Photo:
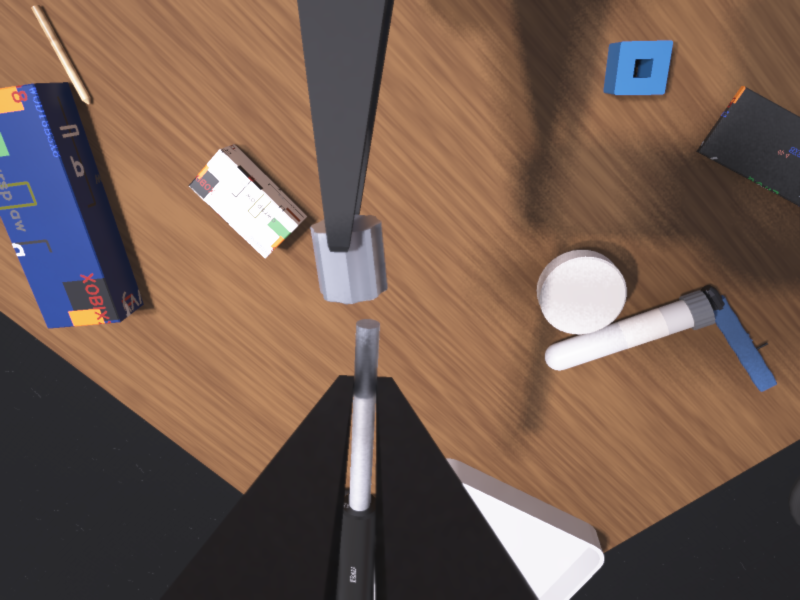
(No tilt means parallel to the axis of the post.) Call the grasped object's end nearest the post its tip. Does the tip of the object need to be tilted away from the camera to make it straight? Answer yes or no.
no
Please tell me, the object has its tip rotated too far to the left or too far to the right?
Too far to the right.
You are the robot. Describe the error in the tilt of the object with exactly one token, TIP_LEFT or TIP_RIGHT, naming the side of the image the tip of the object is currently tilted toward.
TIP_RIGHT
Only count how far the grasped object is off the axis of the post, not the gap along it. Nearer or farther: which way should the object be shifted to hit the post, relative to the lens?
Nearer
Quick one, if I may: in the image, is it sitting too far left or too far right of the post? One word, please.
left
